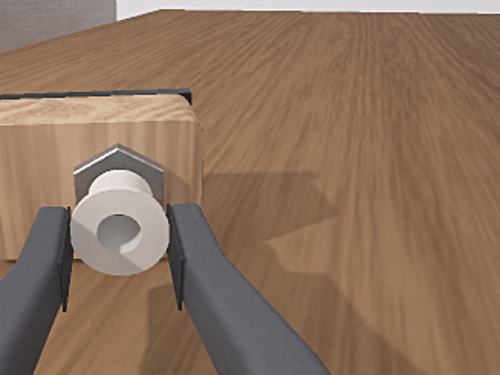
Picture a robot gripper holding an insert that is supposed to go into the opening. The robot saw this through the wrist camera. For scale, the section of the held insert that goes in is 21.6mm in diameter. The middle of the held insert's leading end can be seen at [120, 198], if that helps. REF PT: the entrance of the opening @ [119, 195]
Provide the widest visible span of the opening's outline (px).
61
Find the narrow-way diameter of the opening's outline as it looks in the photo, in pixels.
53
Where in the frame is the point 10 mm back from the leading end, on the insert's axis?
[119, 215]
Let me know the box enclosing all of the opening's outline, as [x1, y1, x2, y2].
[89, 168, 149, 221]
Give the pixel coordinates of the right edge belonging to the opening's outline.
[149, 194]
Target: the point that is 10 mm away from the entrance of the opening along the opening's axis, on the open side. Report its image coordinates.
[119, 210]
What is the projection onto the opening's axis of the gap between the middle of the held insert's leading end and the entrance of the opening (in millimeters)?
8.8
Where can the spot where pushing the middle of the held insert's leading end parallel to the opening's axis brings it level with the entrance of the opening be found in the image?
[119, 185]
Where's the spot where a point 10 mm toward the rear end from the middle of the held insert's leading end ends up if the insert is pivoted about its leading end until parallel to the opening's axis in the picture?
[120, 215]
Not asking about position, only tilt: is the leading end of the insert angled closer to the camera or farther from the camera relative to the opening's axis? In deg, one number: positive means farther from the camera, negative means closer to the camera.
2
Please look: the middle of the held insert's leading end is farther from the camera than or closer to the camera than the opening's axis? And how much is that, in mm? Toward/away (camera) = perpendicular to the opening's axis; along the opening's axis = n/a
3.9 mm closer
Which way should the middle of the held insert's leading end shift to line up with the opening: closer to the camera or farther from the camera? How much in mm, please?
3.9 mm farther
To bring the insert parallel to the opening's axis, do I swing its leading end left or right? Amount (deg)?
2 degrees left
